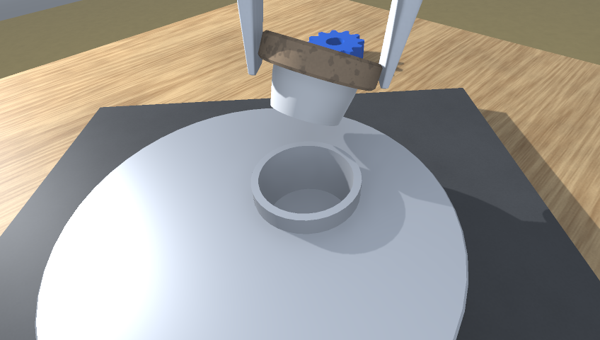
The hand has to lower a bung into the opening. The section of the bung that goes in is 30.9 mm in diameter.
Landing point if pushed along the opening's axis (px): (305, 127)
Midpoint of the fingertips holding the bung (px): (318, 75)
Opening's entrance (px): (305, 176)
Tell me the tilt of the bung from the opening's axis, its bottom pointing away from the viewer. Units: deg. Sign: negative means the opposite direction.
-23
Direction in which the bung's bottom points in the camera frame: [-0.27, 0.90, 0.34]
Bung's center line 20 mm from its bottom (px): (320, 59)
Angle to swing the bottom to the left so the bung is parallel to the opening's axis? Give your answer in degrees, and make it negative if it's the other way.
-19
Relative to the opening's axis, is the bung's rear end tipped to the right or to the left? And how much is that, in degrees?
Right, 19 degrees
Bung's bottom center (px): (305, 113)
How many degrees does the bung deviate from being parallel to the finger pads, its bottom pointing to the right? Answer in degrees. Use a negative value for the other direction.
-10
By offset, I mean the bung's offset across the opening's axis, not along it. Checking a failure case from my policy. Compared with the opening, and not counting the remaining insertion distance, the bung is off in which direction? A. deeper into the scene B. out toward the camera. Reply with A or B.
A
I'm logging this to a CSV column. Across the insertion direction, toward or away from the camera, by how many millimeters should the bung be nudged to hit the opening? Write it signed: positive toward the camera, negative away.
26
